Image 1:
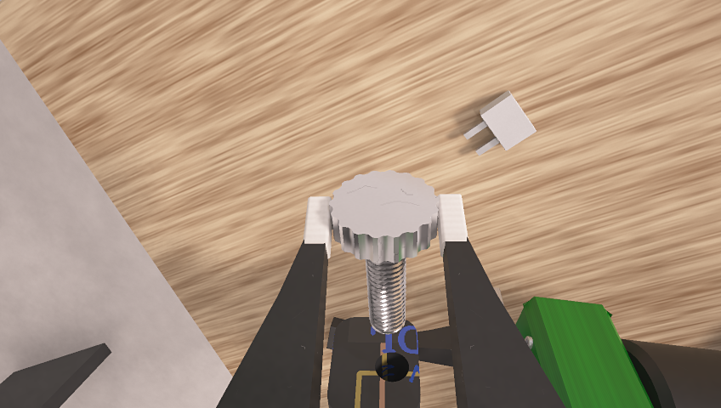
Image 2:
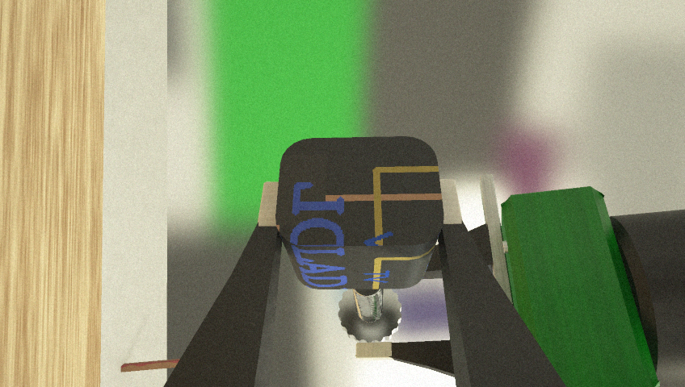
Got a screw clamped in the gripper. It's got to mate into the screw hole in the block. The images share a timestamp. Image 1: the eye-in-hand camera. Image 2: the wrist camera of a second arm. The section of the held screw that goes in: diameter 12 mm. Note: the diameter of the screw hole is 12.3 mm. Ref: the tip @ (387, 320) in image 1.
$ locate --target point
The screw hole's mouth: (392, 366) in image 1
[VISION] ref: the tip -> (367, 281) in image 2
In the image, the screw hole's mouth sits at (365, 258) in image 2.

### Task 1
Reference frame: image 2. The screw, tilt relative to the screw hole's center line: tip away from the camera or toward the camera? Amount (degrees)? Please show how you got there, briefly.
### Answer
Tip at (367, 281)
30 mm back along its center line: (369, 303)
If it were straight, that would be at (366, 303)
The difference has a component of 0.7 px away from the camera
At about 2.31 px/mm, that's 0.7 / 2.31 = 0.3 mm
Its back end leans asin(0.3 / 30) = 1° that way, so its tip points toward the camera
Answer: Toward, 1 degree
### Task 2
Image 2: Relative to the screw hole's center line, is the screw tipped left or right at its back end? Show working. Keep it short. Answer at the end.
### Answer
Tip at (367, 281)
30 mm back along its center line: (369, 303)
If it were straight, that would be at (366, 303)
The difference has a component of 2.6 px right
At about 2.34 px/mm, that's 2.6 / 2.34 = 1.1 mm
Its back end leans asin(1.1 / 30) = 2° that way, so its tip points left
Answer: Right
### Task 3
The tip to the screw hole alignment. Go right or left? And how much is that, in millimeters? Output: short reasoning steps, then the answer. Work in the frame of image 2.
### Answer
Tip at (367, 281), screw hole at (365, 258)
Gap along the axis ≈ 26.3 mm
Pushed straight in, it lands at (367, 255)
Its miss has a component of 2.0 px right
Scale that way ≈ 3.16 px/mm
Offset = 2.0 / 3.16 = 0.6 mm
Answer: Left, 0.6 mm
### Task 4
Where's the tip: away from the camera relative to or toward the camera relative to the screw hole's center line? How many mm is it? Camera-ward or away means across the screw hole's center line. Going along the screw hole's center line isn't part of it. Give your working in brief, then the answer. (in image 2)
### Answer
Image 2: tip at (367, 281), screw hole at (365, 258)
Image 1: tip at (387, 320), screw hole at (392, 366)
Let g be the gap along the axis, d the offset away from image 2's camera, and s the offset to the right in image 2
s ≈ 0.6 mm
In image 2 it looks 8.2 mm out along the axis: 0.36 g - 0.93 d + 0.01 s = 8.2
In image 1 it looks 14.4 mm out along the axis: 0.57 g - 0.03 d - 0.82 s = 14.4
Solving: g = 26.2 mm, d = 1.3 mm
Answer: Away, 1.3 mm
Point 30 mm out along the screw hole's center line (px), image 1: (391, 310)
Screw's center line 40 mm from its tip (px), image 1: (384, 228)
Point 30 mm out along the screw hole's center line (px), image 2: (365, 287)
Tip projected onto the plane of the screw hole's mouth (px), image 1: (388, 368)
